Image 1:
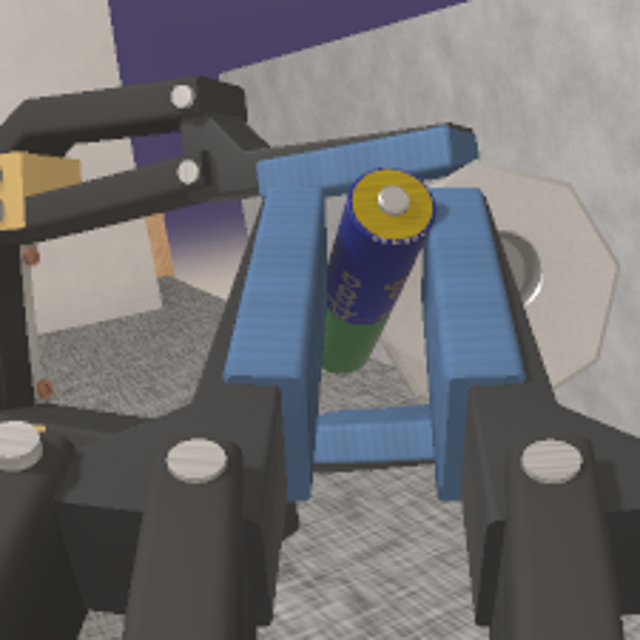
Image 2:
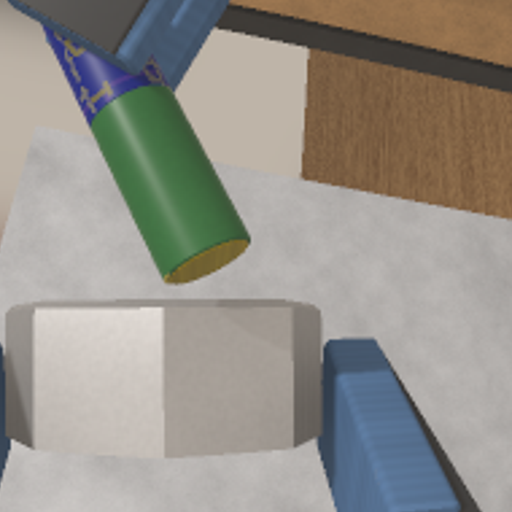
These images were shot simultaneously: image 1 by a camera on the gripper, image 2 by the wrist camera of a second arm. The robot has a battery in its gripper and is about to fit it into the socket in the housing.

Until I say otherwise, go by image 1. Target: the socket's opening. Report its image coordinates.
[502, 271]

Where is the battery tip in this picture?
[338, 344]

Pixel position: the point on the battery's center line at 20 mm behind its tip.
[359, 290]

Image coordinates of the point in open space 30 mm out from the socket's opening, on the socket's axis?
[549, 269]

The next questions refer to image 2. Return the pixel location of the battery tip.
[209, 263]

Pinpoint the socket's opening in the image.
[144, 307]

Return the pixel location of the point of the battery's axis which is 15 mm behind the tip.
[150, 148]

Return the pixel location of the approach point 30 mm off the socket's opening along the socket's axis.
[144, 99]

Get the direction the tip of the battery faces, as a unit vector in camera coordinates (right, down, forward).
[0.42, 0.81, -0.41]

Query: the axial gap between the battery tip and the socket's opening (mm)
3.4

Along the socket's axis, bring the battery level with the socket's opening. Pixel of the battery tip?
[209, 295]

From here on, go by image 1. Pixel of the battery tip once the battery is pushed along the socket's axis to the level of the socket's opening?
[338, 342]

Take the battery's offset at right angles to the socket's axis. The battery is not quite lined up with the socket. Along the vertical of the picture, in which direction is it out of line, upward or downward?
Downward

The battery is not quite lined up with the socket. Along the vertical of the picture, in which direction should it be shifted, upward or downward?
Upward

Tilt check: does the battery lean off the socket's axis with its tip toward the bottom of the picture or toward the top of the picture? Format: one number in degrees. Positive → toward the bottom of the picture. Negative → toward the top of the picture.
26.0

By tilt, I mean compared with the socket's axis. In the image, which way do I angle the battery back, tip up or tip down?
Tip up

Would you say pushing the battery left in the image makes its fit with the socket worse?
Yes
